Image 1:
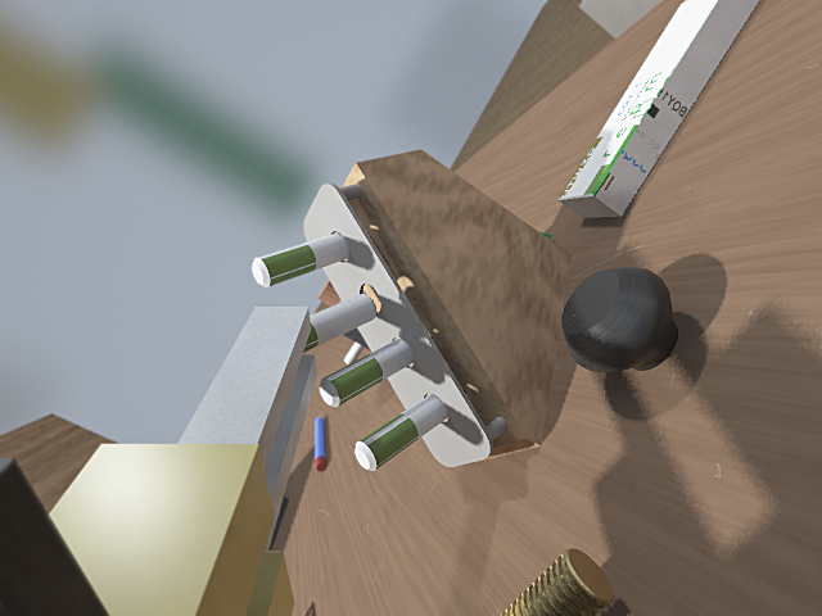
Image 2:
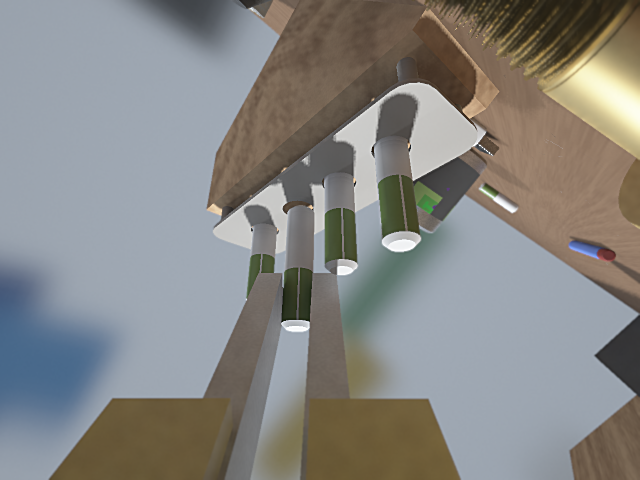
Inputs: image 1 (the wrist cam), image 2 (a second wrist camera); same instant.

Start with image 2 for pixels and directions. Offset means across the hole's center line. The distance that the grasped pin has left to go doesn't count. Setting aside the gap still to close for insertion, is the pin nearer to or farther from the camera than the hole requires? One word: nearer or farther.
nearer
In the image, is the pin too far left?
No
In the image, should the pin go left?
Yes
